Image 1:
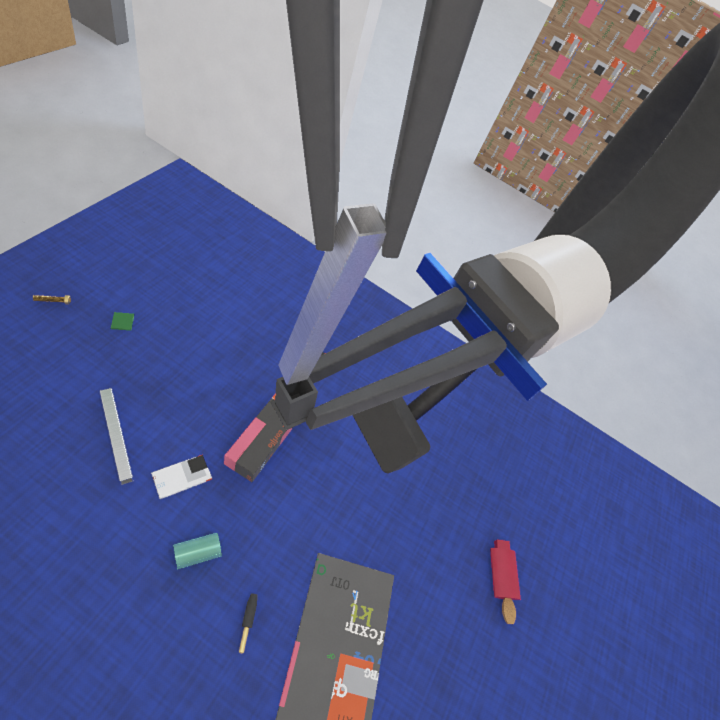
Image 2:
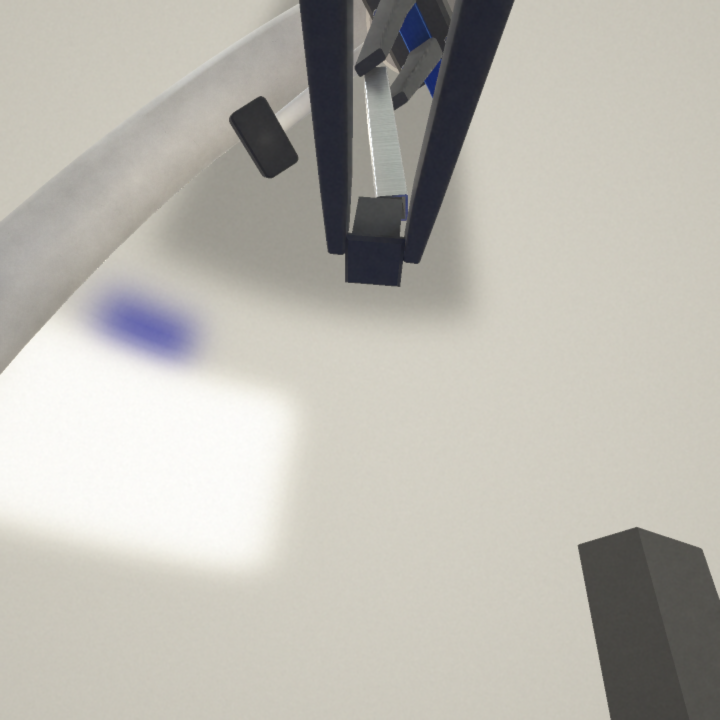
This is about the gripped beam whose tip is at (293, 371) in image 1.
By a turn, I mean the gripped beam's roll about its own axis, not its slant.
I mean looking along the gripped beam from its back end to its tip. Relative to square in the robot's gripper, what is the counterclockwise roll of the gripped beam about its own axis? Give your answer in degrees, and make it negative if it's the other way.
30
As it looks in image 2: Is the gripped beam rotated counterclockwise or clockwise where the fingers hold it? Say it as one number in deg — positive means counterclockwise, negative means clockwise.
-30
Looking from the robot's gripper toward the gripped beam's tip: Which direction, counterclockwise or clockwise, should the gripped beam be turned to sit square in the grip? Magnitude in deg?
Clockwise, 30 degrees
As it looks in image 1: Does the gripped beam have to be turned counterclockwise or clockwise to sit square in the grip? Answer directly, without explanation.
Clockwise
